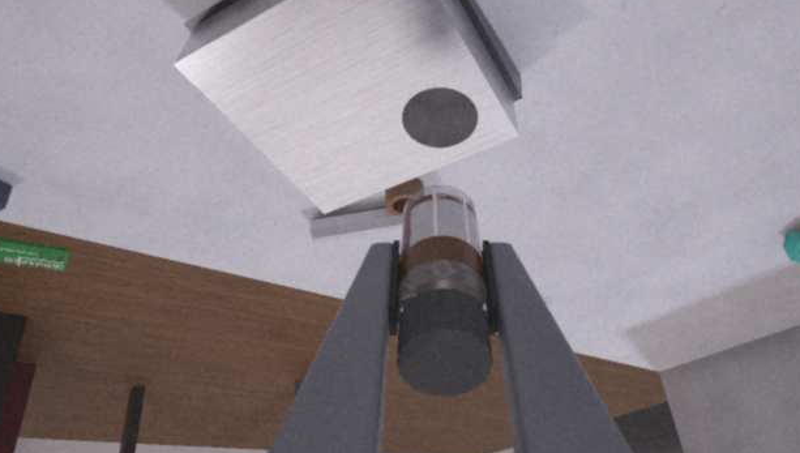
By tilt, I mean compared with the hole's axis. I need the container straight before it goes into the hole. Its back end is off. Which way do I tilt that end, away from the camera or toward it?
Away from the camera.
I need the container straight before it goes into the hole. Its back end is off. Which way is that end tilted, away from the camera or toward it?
Toward the camera.
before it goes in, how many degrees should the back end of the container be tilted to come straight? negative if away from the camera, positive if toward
-14°
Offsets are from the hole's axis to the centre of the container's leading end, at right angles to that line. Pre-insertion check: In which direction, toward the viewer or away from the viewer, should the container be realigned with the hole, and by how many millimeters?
Away from the viewer, 1.9 mm
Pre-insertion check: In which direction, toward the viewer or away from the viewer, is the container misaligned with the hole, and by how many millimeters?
Toward the viewer, 1.9 mm
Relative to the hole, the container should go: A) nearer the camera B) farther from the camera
B
